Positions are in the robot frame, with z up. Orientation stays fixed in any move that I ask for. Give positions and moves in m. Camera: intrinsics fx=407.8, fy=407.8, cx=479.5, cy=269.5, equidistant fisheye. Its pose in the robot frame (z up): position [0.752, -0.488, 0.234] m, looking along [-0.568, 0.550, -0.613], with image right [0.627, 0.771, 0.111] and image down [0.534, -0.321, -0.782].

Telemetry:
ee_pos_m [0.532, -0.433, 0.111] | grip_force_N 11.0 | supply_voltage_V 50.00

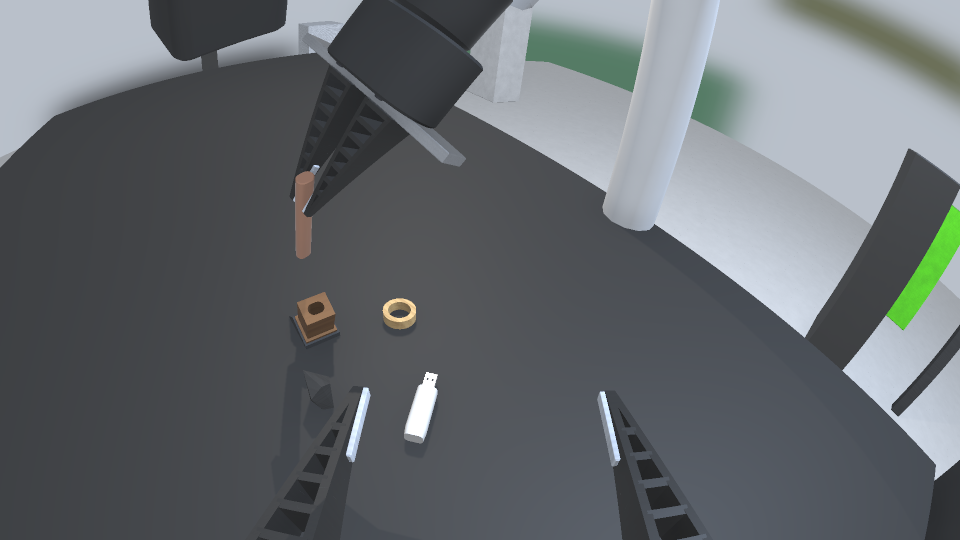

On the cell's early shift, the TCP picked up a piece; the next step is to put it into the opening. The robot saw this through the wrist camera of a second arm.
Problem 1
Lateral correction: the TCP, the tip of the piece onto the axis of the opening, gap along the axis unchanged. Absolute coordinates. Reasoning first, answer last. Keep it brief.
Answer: Now at [0.532, -0.433, 0.111]
Move by [0.037, -0.007, -0.017]
x: 0.532 + 0.037 = 0.569
y: -0.433 - 0.007 = -0.440
z: 0.111 - 0.017 = 0.094
So: [0.569, -0.440, 0.094]
